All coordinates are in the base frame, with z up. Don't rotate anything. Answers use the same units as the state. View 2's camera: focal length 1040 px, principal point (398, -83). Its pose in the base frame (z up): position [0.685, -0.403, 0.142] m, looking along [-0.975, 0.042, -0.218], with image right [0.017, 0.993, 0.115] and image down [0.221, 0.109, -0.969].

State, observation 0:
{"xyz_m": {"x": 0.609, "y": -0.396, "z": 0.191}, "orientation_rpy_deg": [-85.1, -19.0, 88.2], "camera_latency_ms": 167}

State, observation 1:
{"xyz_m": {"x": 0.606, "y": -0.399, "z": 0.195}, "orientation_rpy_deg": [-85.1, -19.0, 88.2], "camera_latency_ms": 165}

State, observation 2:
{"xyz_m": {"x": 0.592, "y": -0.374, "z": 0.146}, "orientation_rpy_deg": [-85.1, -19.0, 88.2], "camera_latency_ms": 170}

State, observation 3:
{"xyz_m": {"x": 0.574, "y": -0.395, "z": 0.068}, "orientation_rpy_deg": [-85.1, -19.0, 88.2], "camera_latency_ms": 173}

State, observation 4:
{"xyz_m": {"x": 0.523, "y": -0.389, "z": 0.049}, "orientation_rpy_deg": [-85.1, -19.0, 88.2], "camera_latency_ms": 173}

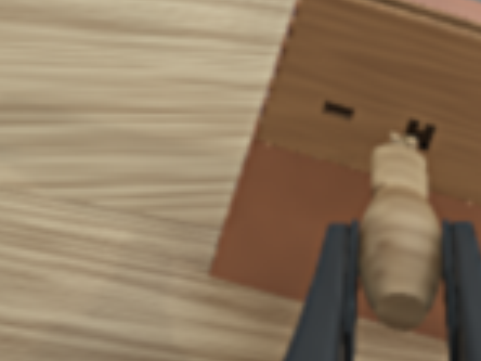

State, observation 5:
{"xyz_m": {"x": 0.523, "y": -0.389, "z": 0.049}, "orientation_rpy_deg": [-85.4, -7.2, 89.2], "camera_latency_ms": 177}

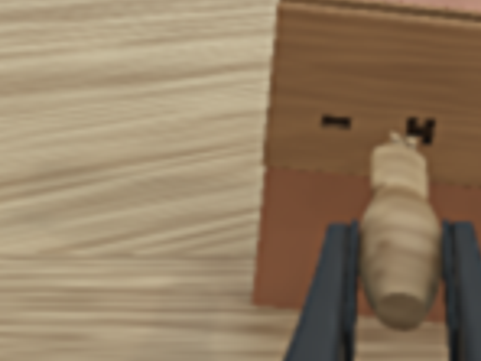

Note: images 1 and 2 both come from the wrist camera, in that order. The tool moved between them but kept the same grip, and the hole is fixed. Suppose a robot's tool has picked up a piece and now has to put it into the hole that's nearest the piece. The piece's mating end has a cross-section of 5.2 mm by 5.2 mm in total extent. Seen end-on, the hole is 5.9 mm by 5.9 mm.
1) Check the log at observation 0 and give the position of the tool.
{"x": 0.609, "y": -0.396, "z": 0.191}

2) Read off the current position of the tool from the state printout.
{"x": 0.523, "y": -0.389, "z": 0.049}

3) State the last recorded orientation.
[-85.4, -7.2, 89.2]

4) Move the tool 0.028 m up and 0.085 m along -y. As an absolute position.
{"x": 0.523, "y": -0.474, "z": 0.077}
